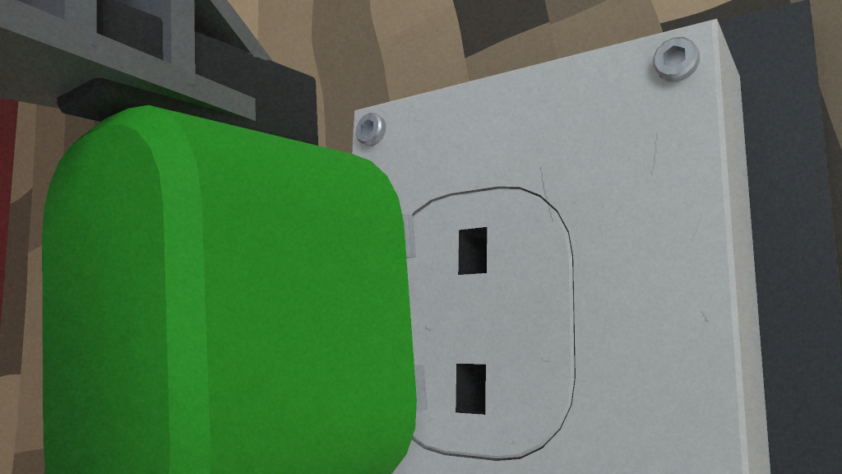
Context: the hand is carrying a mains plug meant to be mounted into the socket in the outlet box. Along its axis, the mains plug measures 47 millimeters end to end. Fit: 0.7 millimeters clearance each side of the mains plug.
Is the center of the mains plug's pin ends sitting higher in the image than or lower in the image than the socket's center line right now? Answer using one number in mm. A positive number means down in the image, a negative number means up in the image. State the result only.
0.5

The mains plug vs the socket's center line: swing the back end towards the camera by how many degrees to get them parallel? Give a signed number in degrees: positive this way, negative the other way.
0

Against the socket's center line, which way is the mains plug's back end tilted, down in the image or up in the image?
down

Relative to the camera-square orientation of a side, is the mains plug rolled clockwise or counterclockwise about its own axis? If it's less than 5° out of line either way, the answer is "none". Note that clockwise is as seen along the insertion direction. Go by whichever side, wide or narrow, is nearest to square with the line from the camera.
none

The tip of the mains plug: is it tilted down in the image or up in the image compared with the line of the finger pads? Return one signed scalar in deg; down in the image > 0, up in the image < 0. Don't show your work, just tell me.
-1

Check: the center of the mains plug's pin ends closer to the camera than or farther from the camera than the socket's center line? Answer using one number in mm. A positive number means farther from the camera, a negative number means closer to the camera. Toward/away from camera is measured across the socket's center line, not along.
3.5

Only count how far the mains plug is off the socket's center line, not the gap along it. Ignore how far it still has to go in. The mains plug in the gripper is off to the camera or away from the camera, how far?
Away from the camera, 3.5 mm.

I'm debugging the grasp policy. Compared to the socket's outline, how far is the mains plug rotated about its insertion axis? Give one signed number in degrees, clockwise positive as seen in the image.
-2°

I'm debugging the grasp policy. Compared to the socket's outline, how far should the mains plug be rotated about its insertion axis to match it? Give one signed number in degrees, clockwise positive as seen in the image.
2°

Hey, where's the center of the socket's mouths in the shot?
(471, 318)

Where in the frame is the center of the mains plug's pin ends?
(411, 311)

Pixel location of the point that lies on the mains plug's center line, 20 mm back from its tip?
(315, 317)

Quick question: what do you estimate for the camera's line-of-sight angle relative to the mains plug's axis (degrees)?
36

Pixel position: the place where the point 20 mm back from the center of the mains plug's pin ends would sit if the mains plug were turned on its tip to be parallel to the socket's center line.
(319, 295)

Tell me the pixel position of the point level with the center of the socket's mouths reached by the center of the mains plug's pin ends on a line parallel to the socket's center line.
(452, 318)
